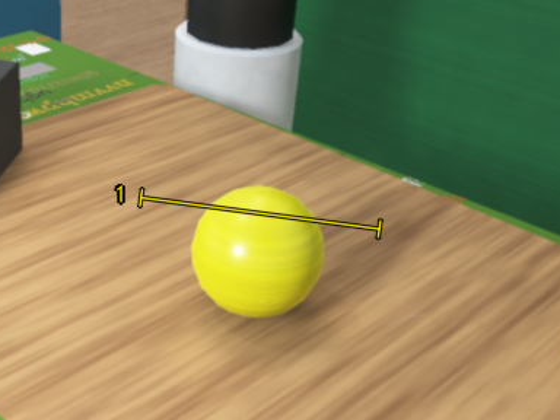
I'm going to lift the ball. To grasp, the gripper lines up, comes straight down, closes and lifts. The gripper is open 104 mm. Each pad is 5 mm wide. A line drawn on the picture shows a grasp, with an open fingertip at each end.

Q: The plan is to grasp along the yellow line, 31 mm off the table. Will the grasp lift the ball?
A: No.
